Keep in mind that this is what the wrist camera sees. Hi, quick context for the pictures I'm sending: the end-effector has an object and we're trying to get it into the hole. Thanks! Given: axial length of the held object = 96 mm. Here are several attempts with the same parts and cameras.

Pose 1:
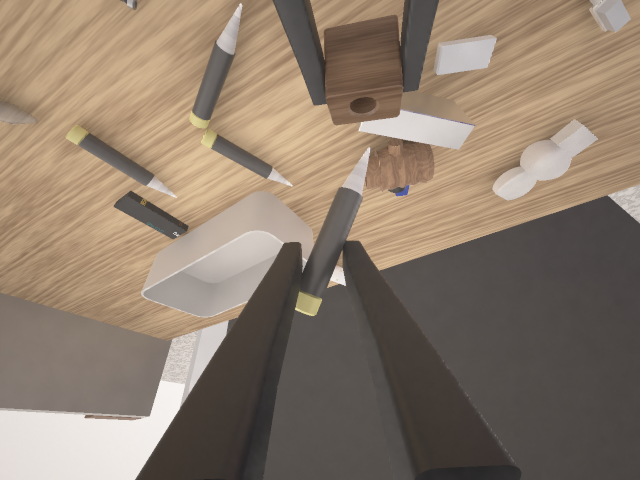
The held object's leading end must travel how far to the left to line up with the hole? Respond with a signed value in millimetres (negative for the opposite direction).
2.2
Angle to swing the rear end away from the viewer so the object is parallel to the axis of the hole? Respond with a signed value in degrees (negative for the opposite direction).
7
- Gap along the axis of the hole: 25.3 mm

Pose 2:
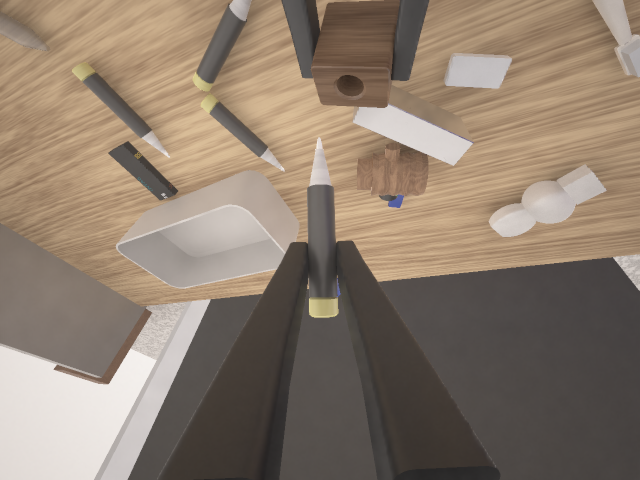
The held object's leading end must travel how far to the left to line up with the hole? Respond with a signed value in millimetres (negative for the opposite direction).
-10.5
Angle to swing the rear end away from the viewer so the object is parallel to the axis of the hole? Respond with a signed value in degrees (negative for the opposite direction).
-1
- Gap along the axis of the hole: 30.0 mm

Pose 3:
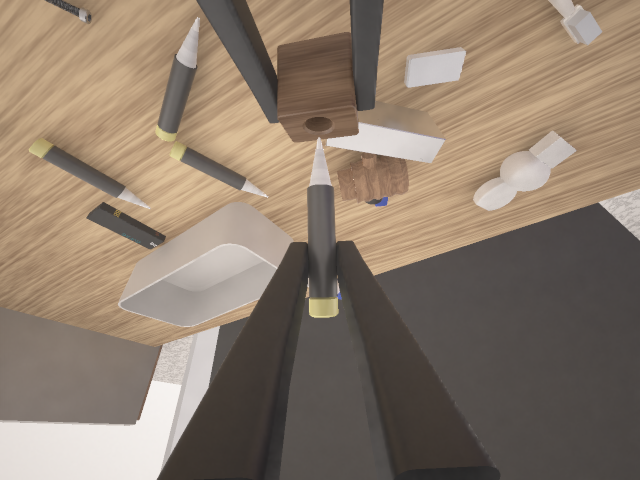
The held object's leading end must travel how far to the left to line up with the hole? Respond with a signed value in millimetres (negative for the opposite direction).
0.0
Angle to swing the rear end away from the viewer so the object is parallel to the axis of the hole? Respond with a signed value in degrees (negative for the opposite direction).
0
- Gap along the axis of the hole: 7.0 mm

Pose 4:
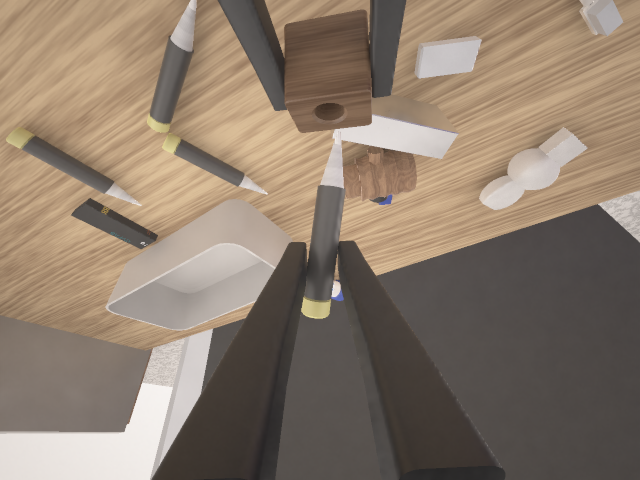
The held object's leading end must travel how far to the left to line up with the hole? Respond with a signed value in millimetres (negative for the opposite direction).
4.7
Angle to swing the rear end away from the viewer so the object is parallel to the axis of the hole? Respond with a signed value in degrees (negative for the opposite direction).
-10
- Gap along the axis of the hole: 8.3 mm

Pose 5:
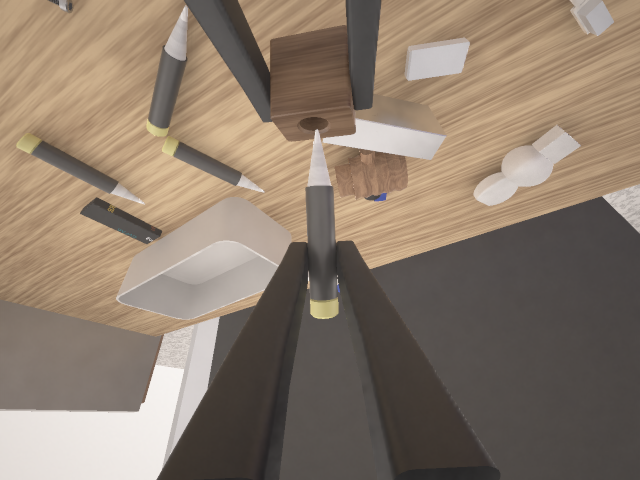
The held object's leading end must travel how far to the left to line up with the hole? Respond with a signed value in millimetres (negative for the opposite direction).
1.4
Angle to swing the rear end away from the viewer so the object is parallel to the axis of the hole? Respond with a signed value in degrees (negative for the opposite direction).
-7
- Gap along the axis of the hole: 5.4 mm

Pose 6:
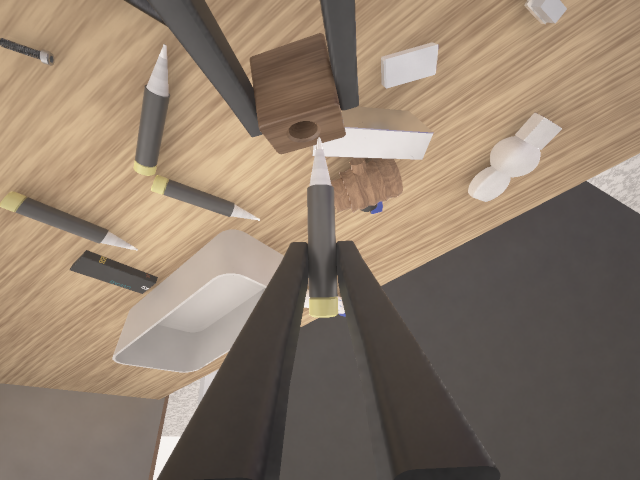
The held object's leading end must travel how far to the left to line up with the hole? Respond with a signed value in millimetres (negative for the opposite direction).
7.7
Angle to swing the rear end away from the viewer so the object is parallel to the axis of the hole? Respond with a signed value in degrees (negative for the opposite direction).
-4
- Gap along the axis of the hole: 0.3 mm

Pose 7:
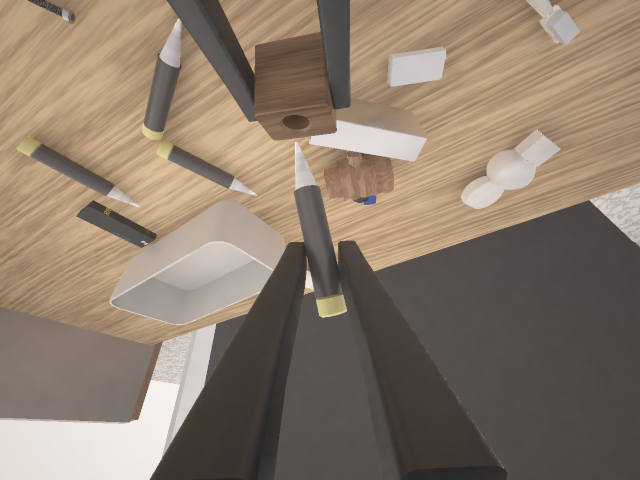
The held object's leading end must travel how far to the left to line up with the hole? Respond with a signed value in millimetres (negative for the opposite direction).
-0.1
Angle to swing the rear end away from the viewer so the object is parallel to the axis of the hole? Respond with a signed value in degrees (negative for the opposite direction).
3
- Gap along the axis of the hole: 10.9 mm

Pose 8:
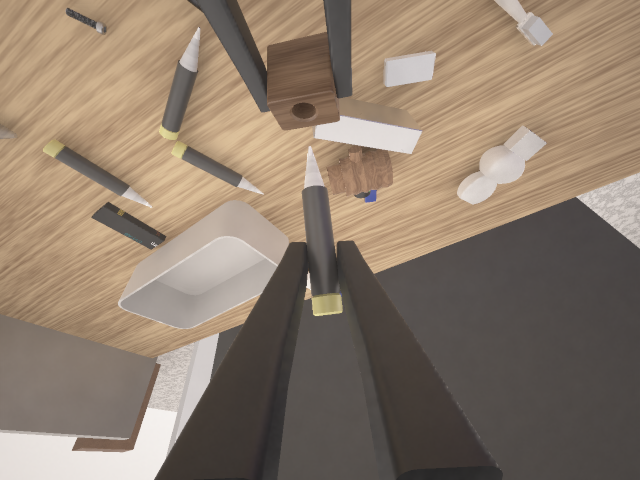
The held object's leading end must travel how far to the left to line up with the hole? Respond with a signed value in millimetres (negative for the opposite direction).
2.7
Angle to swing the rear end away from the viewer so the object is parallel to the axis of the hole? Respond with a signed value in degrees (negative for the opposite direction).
4
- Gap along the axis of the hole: 27.9 mm
